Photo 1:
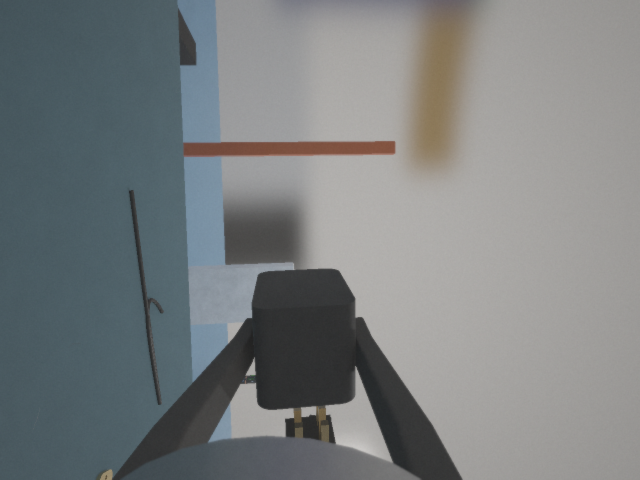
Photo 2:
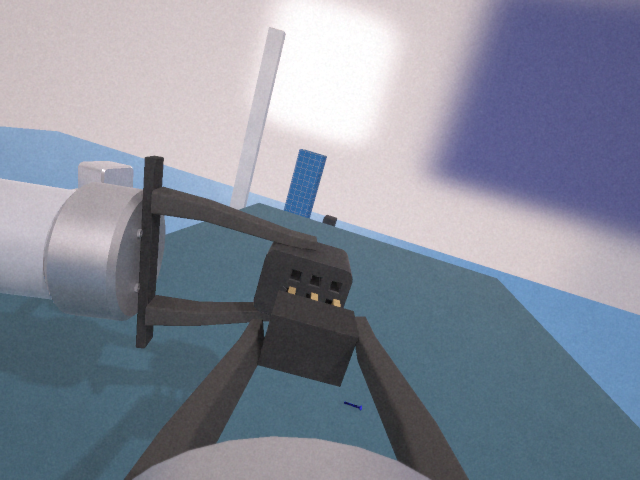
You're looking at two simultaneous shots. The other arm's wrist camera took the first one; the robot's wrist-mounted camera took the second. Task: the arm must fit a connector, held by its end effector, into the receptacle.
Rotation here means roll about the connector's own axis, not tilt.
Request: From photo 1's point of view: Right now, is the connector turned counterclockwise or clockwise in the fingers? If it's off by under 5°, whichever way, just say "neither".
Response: Counterclockwise
